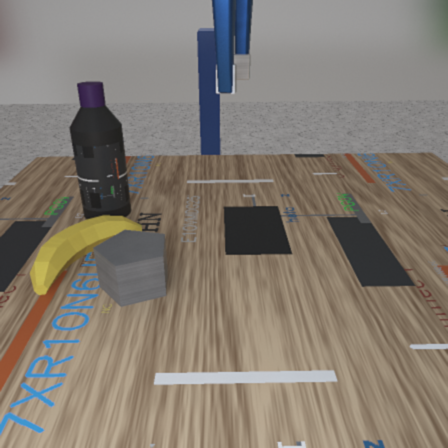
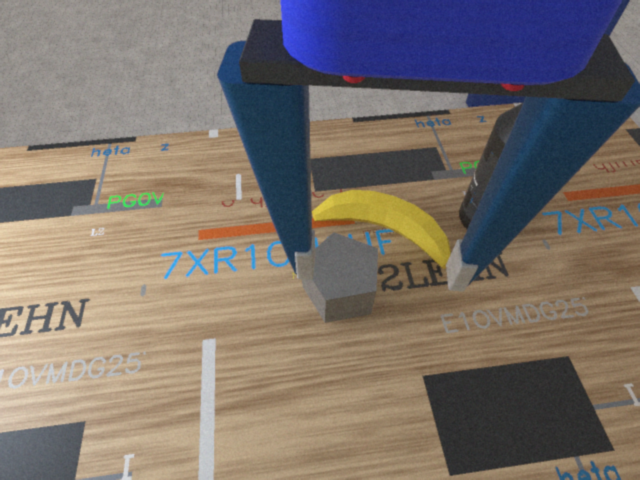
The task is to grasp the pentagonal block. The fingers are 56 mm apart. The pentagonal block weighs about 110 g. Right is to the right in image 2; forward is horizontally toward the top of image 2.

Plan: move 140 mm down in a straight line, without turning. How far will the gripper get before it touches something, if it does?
All the way
